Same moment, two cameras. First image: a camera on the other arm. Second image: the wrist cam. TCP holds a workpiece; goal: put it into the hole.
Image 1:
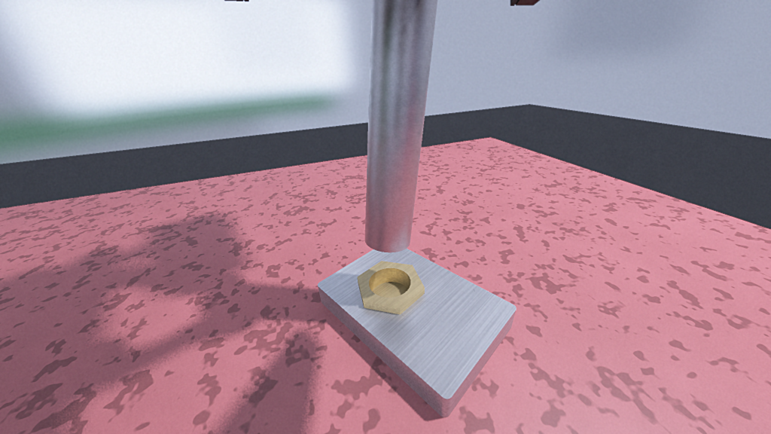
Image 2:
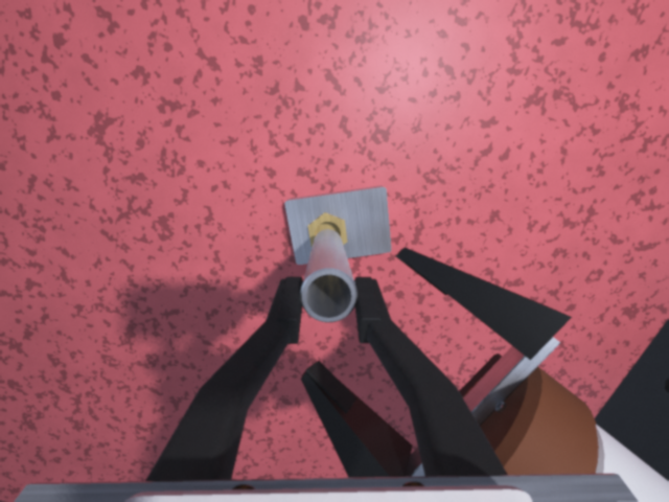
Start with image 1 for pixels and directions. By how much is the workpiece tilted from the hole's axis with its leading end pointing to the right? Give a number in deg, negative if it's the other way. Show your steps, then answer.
Leading end at (387, 240)
50 mm back along its center line: (394, 146)
If it were straight, that would be at (382, 148)
The difference has a component of 12.0 px to the right
At about 2.19 px/mm, that's 12.0 / 2.19 = 5.5 mm
Its rear end leans asin(5.5 / 50) = 6° that way, so its leading end points to the left
So: -6
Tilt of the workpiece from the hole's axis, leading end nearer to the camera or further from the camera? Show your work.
Leading end at (387, 240)
50 mm back along its center line: (394, 146)
If it were straight, that would be at (382, 148)
The difference has a component of 2.0 px further from the camera
At about 0.59 px/mm, that's 2.0 / 0.59 = 3.4 mm
Its rear end leans asin(3.4 / 50) = 4° that way, so its leading end points nearer to the camera
So: Nearer
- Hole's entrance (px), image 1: (389, 281)
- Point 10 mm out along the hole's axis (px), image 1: (389, 268)
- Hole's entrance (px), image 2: (327, 234)
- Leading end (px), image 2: (327, 243)
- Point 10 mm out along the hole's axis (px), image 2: (327, 236)
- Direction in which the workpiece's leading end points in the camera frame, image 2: [-0.03, -0.18, 0.98]
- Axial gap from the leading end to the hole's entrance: 29.9 mm
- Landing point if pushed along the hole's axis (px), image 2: (327, 234)
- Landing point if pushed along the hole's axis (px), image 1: (389, 281)
